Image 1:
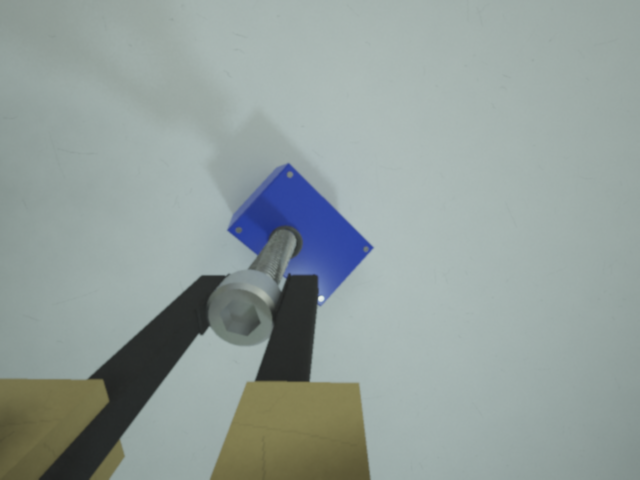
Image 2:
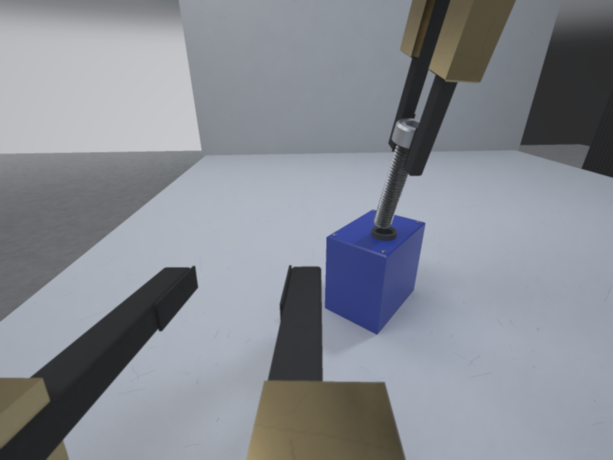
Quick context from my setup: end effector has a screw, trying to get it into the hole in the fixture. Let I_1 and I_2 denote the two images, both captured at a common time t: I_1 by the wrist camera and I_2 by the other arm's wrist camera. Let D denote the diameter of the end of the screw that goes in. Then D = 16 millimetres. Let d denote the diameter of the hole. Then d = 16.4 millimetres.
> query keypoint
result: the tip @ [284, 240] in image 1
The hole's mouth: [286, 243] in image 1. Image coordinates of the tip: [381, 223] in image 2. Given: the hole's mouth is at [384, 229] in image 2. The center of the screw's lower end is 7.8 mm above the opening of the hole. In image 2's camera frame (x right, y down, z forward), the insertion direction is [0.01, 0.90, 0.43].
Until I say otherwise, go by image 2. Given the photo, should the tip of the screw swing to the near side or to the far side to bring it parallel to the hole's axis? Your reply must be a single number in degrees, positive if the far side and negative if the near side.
-14
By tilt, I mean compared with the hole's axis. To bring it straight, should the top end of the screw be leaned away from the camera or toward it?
Lean it 14 degrees away from the camera.
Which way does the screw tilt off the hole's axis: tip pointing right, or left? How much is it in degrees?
left, 9 degrees
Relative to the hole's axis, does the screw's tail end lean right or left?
right
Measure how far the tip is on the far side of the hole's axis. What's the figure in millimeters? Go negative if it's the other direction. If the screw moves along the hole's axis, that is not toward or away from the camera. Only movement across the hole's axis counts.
-3.3
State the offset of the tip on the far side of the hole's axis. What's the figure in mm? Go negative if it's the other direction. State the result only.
-3.3
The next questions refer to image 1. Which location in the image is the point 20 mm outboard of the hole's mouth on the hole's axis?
[290, 250]
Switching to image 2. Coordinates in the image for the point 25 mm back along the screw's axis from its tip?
[389, 200]
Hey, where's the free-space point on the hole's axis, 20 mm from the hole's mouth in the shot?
[386, 209]
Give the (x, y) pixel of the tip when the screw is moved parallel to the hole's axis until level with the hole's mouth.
[381, 230]
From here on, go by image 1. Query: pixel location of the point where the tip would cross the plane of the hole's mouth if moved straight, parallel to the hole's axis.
[282, 238]
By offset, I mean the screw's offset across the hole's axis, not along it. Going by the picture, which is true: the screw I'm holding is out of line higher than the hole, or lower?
higher
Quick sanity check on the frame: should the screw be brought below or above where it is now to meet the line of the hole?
Below
